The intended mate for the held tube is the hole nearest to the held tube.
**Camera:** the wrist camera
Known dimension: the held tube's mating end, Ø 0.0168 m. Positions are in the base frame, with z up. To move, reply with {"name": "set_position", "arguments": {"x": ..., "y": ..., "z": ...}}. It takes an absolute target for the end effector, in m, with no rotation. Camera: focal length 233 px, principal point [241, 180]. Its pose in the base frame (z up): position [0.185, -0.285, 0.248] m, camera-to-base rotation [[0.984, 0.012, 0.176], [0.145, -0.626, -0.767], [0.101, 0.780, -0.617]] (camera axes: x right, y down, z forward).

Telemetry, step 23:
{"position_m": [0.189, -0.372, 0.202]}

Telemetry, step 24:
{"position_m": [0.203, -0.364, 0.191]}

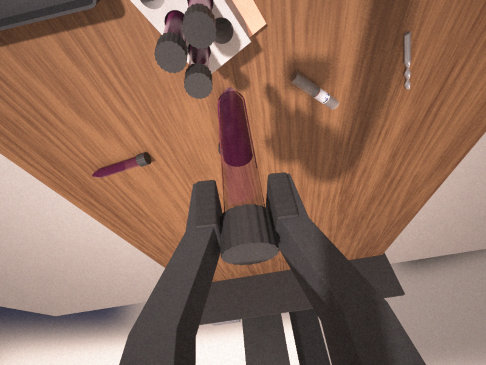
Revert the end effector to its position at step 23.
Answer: {"name": "set_position", "arguments": {"x": 0.189, "y": -0.372, "z": 0.202}}

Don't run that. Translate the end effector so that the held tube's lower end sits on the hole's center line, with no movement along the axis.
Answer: {"name": "set_position", "arguments": {"x": 0.202, "y": -0.360, "z": 0.191}}
